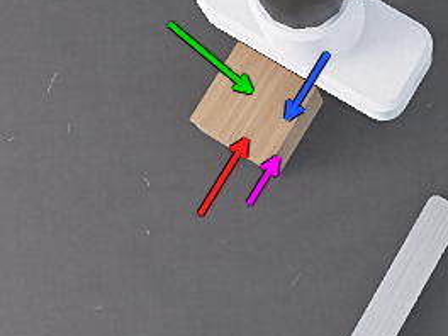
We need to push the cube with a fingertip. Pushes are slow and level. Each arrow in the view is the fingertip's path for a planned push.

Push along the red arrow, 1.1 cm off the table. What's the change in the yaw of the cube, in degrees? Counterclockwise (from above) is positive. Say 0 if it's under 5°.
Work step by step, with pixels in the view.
The push goes from (200, 213) to (245, 141).
In the view, it goes mostly up.
The center of mass is at (258, 110). Projected to the push's height, it's at (261, 114).
The push's line passes through the center of mass.
Pushing up, through the center of mass, slides it with almost no turn.
Answer: 0
